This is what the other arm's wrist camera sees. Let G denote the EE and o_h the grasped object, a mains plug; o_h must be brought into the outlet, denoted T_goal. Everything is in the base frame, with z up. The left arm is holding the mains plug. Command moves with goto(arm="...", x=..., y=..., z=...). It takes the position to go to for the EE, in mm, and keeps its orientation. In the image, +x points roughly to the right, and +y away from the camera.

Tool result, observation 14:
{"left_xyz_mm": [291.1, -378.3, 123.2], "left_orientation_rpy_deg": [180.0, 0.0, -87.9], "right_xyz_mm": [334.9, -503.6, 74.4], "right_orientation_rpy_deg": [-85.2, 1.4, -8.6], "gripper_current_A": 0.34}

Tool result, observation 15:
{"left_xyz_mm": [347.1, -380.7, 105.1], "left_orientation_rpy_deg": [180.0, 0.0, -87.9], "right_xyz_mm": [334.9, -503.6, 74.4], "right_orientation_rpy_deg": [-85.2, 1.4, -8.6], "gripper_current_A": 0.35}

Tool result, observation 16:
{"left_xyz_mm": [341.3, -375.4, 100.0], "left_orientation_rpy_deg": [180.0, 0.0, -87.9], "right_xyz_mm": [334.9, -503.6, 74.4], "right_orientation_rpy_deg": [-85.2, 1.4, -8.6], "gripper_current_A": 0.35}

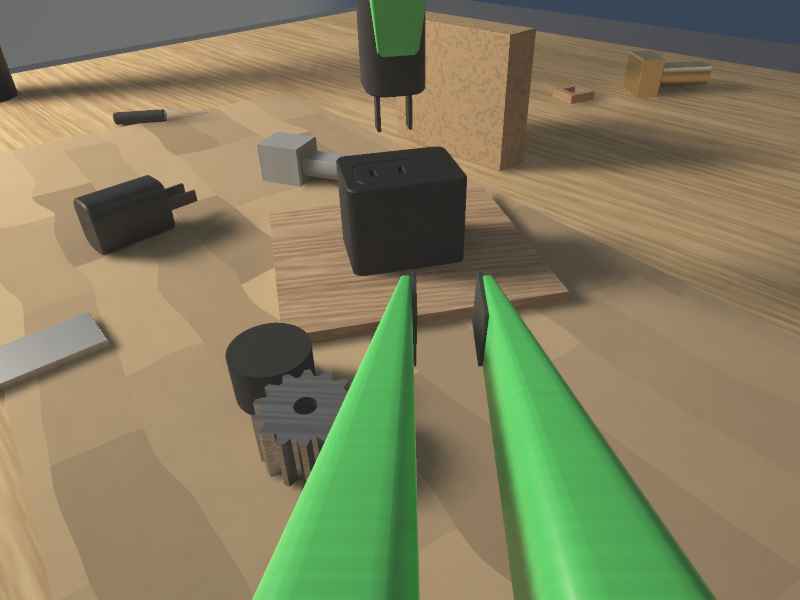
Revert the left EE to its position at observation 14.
goto(arm="left", x=291.1, y=-378.3, z=123.2)

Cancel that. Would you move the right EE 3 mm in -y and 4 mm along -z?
goto(arm="right", x=334.9, y=-506.6, z=70.4)

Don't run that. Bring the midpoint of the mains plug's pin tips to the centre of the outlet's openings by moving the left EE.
goto(arm="left", x=338.7, y=-367.1, z=78.7)
